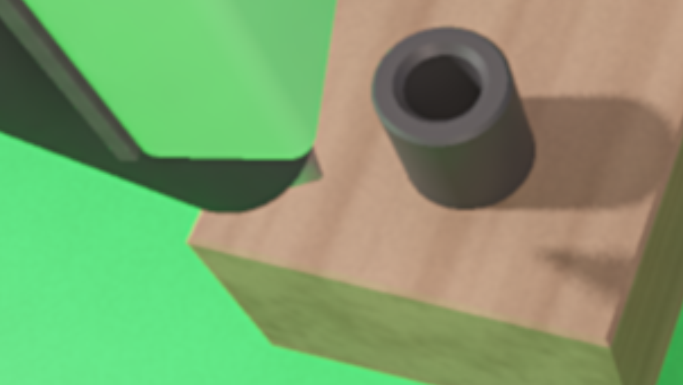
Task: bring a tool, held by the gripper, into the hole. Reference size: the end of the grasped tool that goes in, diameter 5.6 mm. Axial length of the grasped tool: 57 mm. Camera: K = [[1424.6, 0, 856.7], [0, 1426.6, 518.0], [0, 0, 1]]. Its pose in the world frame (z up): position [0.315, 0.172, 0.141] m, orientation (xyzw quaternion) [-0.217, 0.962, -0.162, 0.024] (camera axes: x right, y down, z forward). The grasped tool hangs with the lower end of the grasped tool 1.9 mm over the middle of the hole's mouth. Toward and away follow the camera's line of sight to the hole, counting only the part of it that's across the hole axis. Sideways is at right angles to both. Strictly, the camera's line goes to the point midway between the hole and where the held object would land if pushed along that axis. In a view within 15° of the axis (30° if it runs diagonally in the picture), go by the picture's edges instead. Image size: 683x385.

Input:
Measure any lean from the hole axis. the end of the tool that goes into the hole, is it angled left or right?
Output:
right
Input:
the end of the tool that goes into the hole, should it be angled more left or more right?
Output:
left
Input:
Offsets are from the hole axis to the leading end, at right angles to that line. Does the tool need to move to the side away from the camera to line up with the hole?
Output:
Yes
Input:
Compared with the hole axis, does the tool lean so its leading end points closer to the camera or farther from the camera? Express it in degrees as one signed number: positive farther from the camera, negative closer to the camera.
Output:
18
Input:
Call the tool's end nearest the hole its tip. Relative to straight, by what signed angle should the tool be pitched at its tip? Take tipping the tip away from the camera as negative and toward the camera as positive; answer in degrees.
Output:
+18°
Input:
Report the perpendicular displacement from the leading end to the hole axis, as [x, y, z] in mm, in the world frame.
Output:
[-3.4, -13.5, 0.0]
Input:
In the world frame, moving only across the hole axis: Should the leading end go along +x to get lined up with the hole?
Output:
no
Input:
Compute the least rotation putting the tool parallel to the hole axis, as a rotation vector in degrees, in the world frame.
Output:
[20, 8, 0]
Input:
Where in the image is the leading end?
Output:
(318, 175)
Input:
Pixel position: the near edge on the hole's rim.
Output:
(456, 112)
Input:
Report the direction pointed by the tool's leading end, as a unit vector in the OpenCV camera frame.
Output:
[0.00, -0.04, 1.00]
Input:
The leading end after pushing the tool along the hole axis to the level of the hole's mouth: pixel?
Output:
(325, 187)
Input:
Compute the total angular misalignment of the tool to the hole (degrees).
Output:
21
